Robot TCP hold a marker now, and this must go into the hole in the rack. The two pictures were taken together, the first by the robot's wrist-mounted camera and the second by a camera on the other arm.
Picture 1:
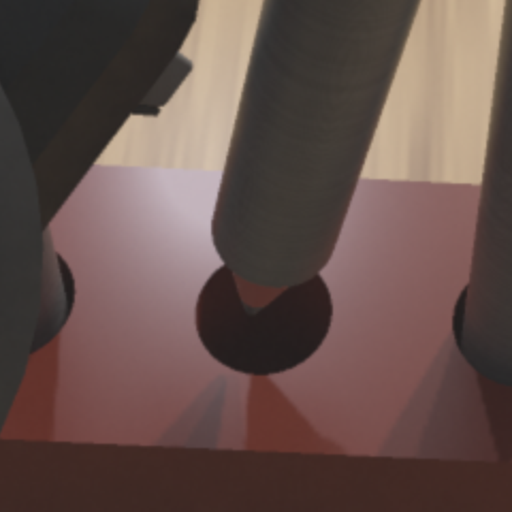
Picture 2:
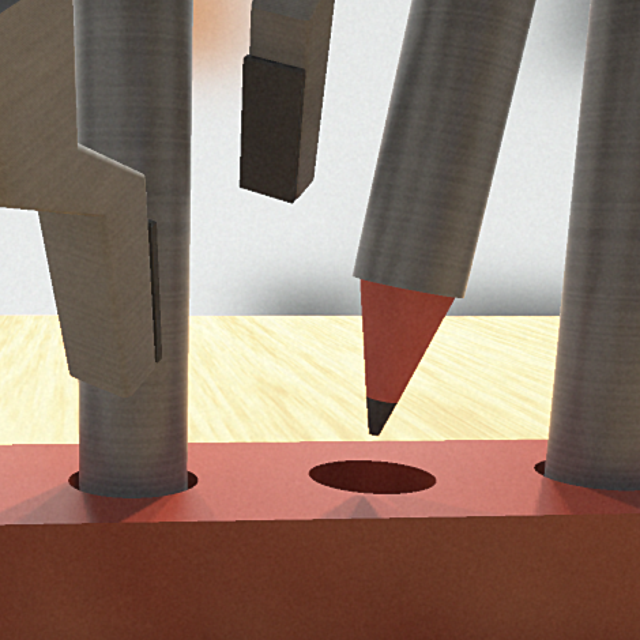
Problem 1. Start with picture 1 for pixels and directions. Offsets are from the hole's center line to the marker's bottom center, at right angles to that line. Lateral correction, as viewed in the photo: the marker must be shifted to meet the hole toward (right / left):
Right

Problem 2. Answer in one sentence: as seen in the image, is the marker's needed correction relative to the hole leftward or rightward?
Its needed correction is rightward.

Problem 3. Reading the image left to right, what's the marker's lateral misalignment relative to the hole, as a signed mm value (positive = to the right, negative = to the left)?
-2 mm

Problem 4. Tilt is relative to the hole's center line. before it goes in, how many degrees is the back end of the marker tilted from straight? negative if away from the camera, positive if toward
+2°

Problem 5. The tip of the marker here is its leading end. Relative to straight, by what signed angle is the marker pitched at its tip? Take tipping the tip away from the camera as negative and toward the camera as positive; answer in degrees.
-2°

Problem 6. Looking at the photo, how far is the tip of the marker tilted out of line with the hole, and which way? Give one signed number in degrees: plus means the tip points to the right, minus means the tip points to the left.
-9°

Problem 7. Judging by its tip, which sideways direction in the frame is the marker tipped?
Left

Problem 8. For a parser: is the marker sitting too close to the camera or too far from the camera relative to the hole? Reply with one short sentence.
It is too close to the camera.

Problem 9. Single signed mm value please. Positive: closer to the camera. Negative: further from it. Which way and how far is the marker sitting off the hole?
4
